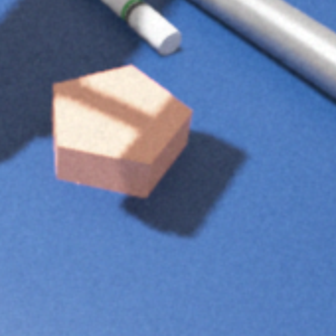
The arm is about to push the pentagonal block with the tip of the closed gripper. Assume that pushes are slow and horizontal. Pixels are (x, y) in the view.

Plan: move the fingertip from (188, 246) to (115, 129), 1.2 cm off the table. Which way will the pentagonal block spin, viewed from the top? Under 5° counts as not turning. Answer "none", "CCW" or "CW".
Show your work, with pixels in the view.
In the view, it goes mostly up.
The center of mass is at (115, 129).
The push's line passes through the center of mass.
Pushing up, through the center of mass, slides it with almost no turn.
Answer: none
